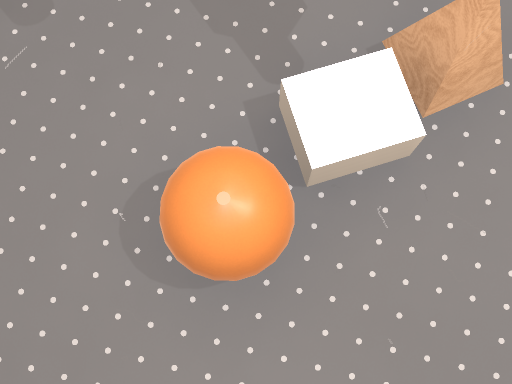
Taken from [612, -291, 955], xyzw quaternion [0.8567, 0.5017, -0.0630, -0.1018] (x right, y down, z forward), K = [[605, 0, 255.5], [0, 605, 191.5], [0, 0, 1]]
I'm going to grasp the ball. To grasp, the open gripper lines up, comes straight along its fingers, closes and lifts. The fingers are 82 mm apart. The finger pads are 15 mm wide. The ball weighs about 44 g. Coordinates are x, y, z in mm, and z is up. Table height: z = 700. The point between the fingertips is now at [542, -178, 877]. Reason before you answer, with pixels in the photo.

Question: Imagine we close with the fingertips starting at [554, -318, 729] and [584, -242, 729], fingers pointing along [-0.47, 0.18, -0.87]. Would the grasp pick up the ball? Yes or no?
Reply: Open fingertips: [120, 238] and [335, 208]
Their height above the table: 29 mm
Way in: clear.
The fingers overlap it by 21 mm from their tips.
Width at the pads: 49 mm
Once gripped, the pads press on it about 15° from head-on.
Weight: about 44 g
Center of mass: [227, 213]
The pads can hold that.
Answer: Yes
